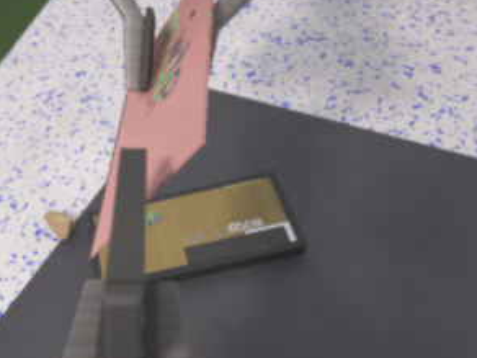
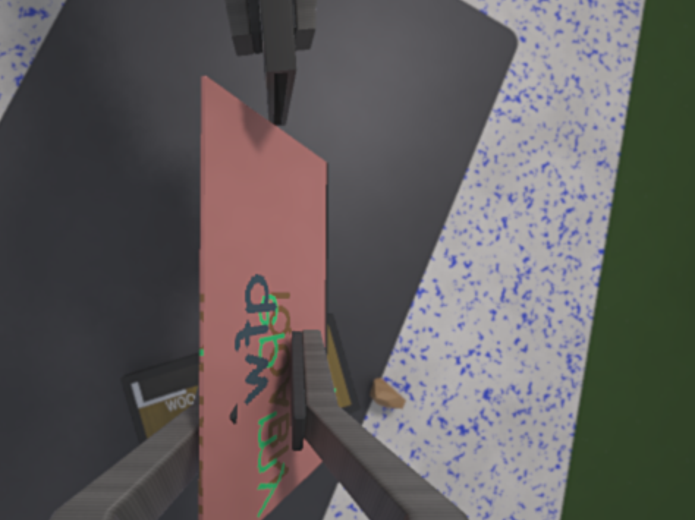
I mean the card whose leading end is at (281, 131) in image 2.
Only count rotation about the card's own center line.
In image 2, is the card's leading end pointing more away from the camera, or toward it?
Away
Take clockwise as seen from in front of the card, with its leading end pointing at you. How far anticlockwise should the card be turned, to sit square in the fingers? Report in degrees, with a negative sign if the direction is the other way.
30
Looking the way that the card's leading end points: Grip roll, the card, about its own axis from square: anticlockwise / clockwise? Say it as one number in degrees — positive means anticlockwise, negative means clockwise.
30
